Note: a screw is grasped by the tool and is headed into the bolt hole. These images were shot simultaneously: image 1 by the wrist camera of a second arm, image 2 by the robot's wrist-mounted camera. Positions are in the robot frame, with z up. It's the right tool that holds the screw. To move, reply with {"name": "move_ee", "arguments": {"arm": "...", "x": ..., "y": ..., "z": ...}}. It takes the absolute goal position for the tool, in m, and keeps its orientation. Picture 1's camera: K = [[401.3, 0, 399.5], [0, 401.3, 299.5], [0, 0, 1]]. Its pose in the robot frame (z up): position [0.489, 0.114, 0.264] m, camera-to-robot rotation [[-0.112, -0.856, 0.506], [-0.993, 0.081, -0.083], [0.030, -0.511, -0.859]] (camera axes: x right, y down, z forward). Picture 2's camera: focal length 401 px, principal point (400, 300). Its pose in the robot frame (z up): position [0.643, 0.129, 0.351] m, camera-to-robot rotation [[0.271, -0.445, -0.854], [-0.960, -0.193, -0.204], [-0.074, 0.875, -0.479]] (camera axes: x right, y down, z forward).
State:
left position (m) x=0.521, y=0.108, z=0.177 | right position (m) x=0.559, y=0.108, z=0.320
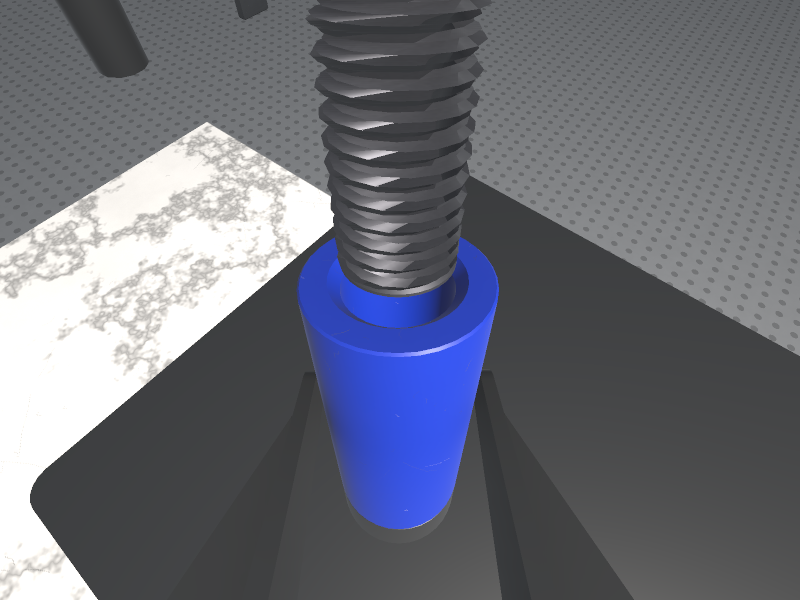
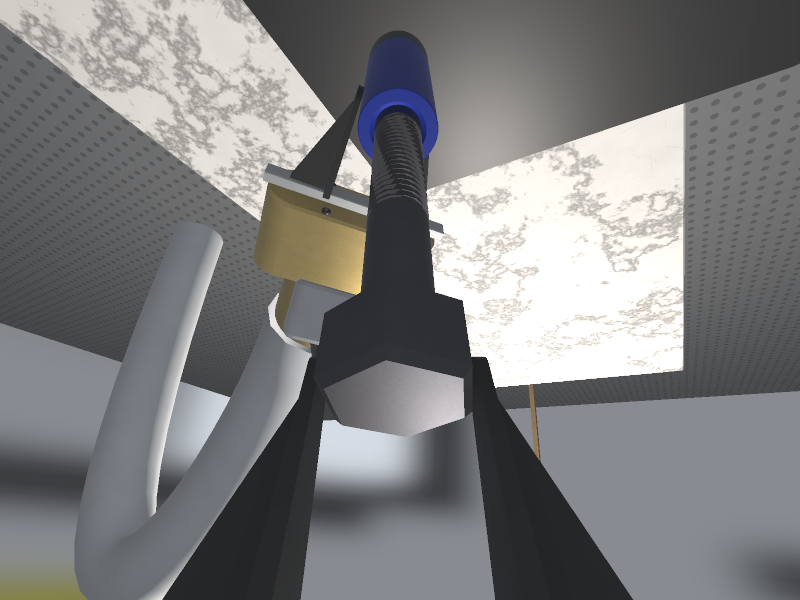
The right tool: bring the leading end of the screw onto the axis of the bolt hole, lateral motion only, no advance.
{"name": "move_ee", "arguments": {"arm": "right", "x": 0.559, "y": 0.108, "z": 0.320}}
